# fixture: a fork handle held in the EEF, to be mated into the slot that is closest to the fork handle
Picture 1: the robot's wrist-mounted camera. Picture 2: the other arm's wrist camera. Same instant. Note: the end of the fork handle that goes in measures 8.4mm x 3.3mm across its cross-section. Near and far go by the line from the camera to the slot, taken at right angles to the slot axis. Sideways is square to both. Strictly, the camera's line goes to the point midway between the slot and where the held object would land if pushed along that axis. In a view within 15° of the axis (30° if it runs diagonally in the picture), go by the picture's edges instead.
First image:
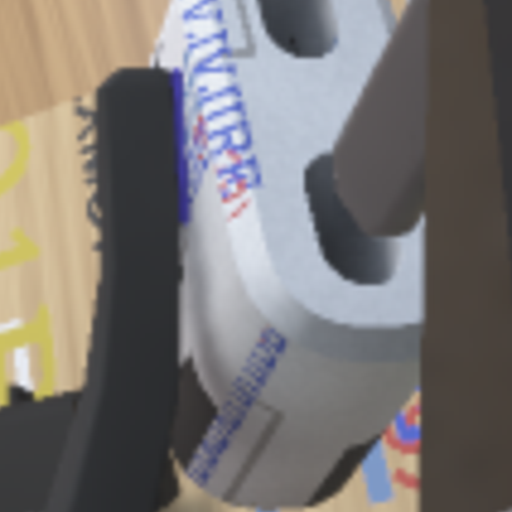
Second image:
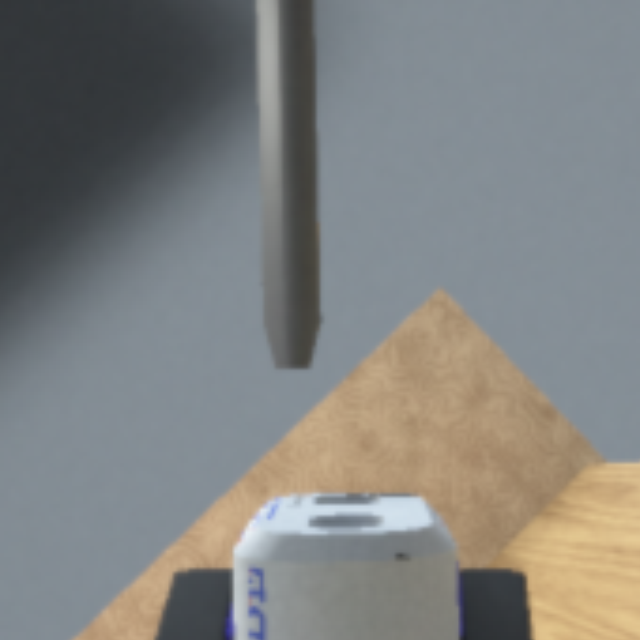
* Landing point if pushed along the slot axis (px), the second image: [296, 529]
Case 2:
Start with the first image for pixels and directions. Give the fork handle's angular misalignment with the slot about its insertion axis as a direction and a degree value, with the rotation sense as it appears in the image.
anticlockwise 22 deg
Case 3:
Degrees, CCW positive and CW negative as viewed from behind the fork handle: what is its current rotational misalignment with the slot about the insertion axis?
22°
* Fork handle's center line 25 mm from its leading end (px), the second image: [286, 82]
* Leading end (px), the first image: [360, 208]
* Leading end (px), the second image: [292, 369]
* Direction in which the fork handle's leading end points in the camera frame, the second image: [0.02, 1.00, 0.02]
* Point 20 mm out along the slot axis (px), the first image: [417, 103]
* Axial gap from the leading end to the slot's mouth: 14 mm
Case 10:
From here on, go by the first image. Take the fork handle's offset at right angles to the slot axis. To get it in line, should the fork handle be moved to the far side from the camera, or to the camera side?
To the far side from the camera, 7 mm.
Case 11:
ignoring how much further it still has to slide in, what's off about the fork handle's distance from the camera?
it's too close
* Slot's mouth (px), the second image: [346, 521]
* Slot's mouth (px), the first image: [352, 216]
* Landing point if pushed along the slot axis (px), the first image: [317, 283]
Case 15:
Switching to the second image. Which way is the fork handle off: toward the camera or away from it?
Toward the camera, 6 mm.
